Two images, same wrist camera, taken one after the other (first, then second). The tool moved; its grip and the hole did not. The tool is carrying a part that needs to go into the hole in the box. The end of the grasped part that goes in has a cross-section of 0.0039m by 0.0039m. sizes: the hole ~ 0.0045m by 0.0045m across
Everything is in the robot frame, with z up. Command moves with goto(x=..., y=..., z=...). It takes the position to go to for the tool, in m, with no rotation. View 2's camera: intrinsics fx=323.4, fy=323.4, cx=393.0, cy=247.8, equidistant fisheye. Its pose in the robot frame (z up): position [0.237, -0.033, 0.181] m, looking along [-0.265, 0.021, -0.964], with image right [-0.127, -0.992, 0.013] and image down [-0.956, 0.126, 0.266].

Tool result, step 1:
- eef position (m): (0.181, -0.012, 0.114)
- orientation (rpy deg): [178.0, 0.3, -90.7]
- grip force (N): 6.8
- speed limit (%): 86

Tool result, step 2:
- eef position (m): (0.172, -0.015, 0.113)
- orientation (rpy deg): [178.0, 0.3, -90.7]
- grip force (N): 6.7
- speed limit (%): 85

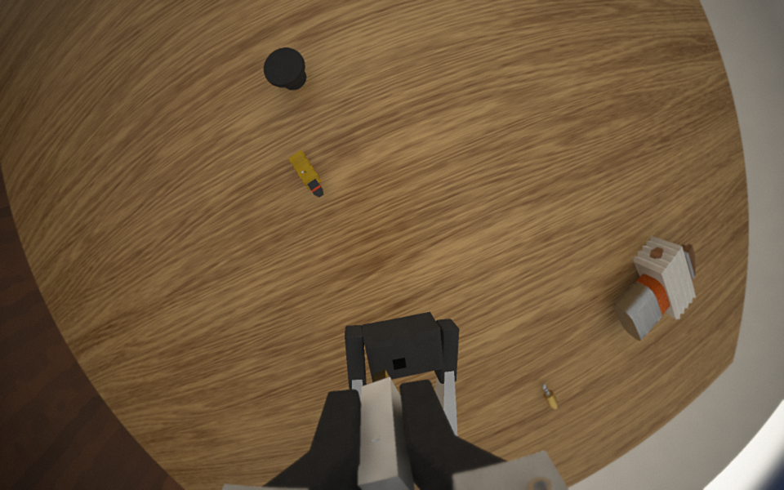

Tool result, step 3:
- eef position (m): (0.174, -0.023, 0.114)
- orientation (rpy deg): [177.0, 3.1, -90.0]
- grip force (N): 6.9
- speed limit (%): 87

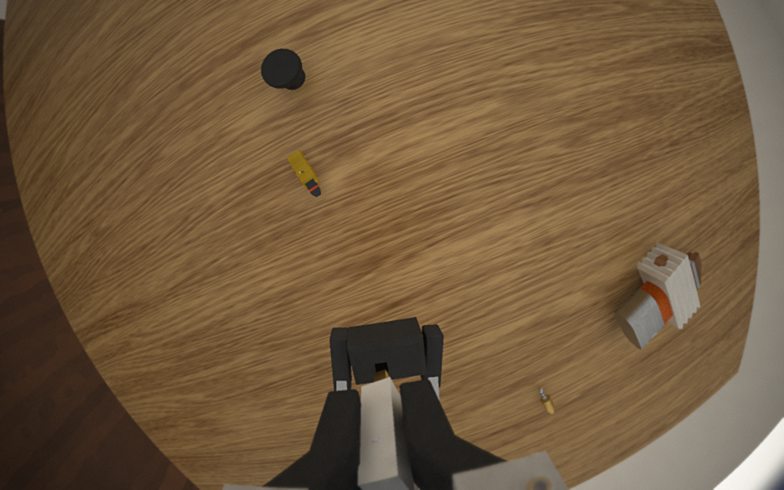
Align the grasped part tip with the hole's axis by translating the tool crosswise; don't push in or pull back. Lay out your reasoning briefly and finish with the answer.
Now at (0.174, -0.023, 0.114)
Move by (-0.004, 0.000, 0.000)
x: 0.174 - 0.004 = 0.170
y: -0.023 + 0.000 = -0.023
z: 0.114 + 0.000 = 0.114
So: goto(x=0.170, y=-0.023, z=0.114)
